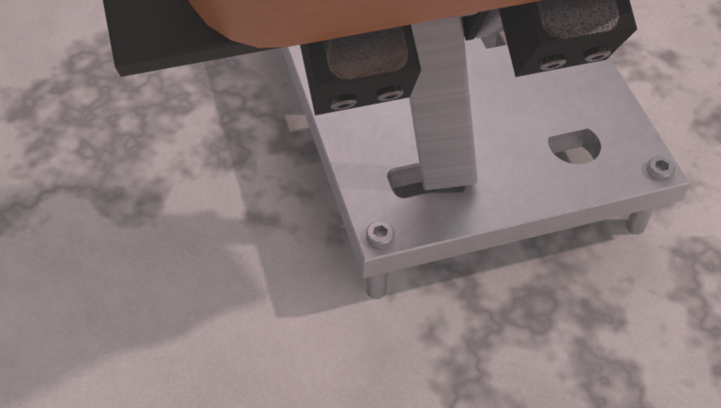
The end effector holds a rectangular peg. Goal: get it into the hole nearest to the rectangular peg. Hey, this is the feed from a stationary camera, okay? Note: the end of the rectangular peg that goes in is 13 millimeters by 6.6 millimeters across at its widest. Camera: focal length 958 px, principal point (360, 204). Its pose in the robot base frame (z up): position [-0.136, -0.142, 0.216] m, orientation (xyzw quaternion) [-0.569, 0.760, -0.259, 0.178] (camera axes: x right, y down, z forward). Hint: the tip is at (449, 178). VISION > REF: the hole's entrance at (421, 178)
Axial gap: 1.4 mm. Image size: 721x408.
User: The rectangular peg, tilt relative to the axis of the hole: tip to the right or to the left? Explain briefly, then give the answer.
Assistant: Tip at (449, 178)
30 mm back along its center line: (437, 83)
If it were straight, that would be at (463, 91)
The difference has a component of 26.7 px to the left
At about 4.66 px/mm, that's 26.7 / 4.66 = 5.7 mm
Its rear end leans asin(5.7 / 30) = 11° that way, so its tip points to the right
Final answer: Right
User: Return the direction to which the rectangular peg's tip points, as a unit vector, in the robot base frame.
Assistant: [-0.15, -0.14, -0.98]
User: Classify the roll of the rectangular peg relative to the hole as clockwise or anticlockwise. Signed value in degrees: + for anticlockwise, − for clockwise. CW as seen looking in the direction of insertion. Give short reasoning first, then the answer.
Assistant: Across its tip, its midline runs from (422, 181) to (476, 175)
Matched to the hole, that would run from (423, 186) to (475, 170)
So it's rolled about 15° clockwise
Final answer: -15
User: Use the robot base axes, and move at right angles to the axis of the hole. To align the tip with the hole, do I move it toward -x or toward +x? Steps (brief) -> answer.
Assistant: Move to the right ≈ -6.6 mm, along [-0.43, -0.90, 0.00]
Move further from the camera ≈ 0.0 mm, along [0.90, -0.43, 0.00]
x: -6.6 × -0.43 + 0.0 × 0.9 = 2.8 mm
Final answer: +x
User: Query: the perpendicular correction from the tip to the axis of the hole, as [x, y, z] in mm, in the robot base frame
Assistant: [2.9, 6.0, 0.0]
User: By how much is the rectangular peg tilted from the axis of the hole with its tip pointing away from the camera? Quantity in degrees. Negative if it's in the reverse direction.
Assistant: -4
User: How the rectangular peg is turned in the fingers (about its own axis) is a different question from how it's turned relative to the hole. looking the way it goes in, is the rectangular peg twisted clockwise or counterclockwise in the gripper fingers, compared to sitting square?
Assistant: clockwise
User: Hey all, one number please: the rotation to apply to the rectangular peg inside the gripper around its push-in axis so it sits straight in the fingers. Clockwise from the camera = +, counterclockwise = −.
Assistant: -11°
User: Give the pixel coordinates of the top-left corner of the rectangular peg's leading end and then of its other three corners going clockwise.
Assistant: (421, 171), (475, 165), (478, 185), (423, 191)
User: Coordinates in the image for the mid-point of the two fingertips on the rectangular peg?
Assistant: (419, 37)
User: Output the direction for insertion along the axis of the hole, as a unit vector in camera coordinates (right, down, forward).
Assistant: [-0.02, 0.60, 0.80]
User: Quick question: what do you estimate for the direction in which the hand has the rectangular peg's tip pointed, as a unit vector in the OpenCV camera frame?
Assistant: [0.15, 0.67, 0.73]
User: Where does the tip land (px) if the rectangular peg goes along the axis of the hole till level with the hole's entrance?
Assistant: (449, 182)
